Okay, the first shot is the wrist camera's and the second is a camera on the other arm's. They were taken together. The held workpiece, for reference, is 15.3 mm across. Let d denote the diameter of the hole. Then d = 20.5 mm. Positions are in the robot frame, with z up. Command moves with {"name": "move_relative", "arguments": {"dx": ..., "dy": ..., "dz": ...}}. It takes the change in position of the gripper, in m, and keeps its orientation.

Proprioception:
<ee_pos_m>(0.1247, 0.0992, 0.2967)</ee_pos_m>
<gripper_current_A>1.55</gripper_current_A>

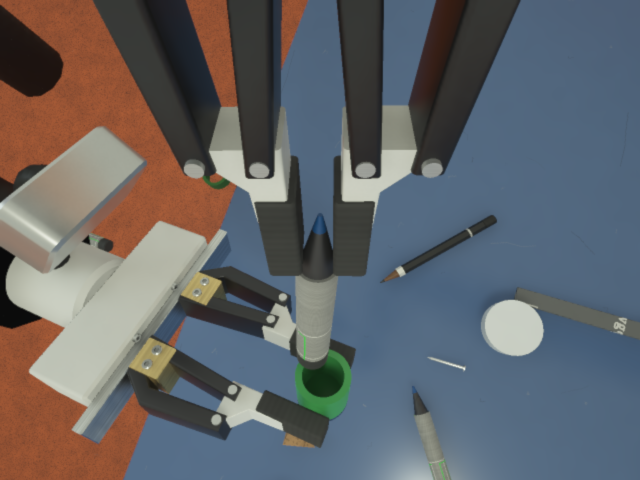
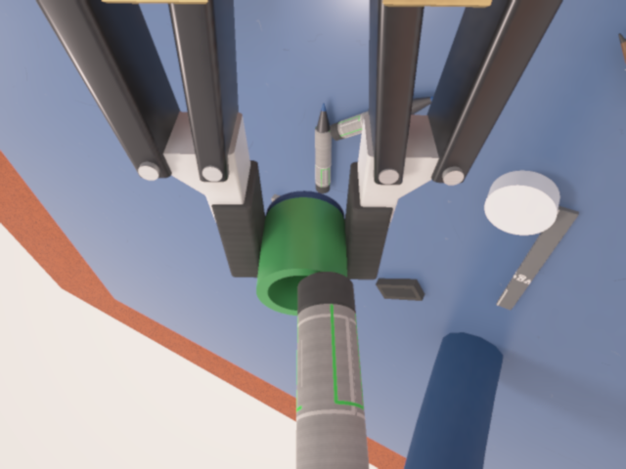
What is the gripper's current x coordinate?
0.1247
